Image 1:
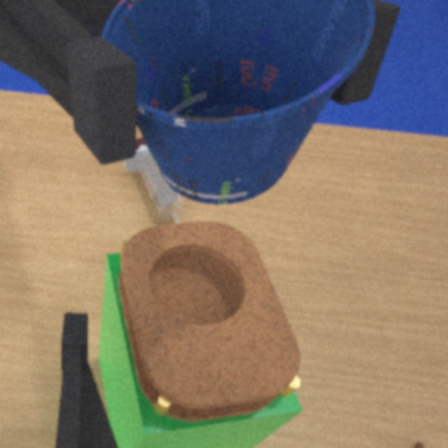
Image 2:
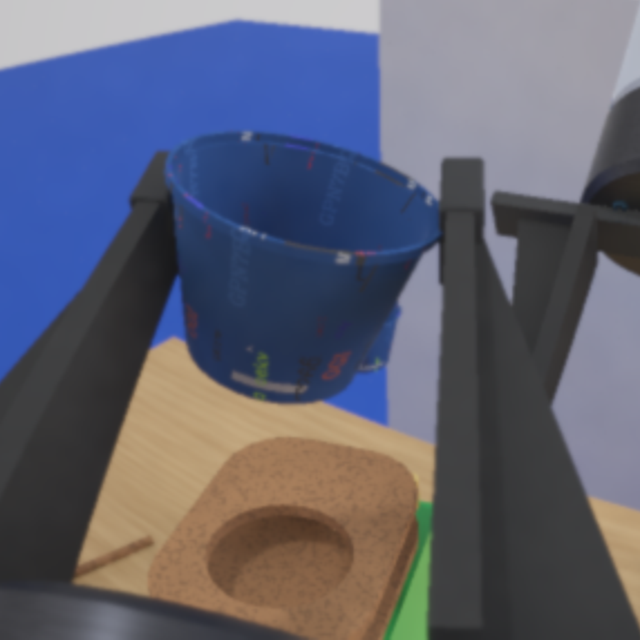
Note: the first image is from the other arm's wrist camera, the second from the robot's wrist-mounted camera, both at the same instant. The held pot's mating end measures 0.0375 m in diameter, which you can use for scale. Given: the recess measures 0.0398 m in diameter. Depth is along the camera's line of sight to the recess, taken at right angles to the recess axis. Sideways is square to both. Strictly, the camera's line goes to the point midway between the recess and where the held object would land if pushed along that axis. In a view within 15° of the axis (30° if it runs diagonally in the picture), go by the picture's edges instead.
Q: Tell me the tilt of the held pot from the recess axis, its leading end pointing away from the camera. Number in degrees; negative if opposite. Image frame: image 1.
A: +11
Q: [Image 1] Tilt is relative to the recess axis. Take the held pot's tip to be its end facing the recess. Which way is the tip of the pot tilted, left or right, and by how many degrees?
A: Right, 10 degrees
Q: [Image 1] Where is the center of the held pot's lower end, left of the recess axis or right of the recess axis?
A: Left
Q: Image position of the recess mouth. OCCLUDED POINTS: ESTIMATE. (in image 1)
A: (196, 282)
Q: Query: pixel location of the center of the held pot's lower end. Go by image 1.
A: (221, 151)
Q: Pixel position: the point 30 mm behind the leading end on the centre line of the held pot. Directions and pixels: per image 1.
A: (225, 63)
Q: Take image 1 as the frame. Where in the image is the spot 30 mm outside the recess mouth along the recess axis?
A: (214, 237)
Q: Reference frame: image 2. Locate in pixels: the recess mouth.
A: (278, 553)
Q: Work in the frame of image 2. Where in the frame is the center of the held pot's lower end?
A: (271, 350)
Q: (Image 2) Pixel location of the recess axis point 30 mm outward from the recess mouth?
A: (265, 471)
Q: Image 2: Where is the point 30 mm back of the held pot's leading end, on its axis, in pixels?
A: (297, 229)
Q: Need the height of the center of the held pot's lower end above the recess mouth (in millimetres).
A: 68.5 mm
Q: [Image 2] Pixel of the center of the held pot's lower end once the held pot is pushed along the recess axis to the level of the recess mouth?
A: (299, 565)
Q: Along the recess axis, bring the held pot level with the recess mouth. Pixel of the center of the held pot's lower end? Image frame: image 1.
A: (179, 279)
